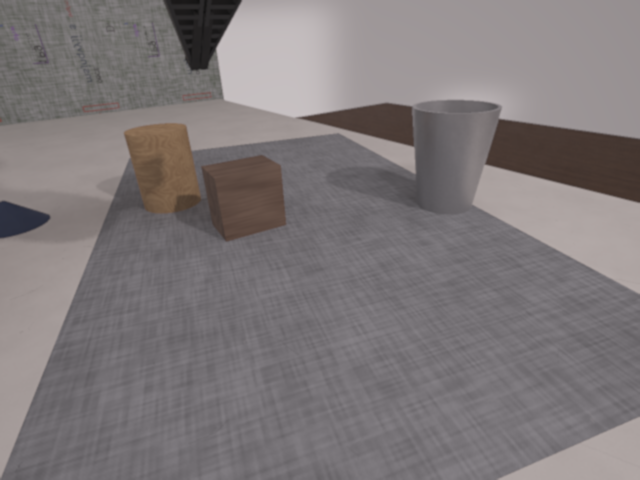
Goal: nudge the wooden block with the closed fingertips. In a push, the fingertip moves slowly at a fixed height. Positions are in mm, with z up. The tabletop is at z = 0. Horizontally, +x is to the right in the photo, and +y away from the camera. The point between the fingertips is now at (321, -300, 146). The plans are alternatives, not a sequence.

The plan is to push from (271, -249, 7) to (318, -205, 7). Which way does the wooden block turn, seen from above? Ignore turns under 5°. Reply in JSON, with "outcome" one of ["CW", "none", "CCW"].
{"outcome": "CCW"}

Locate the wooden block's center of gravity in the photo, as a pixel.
(245, 196)

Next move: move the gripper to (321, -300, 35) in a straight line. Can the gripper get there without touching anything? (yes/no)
yes

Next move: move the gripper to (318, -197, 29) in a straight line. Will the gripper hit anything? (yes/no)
yes

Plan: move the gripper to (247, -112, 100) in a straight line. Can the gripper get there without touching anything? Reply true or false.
true
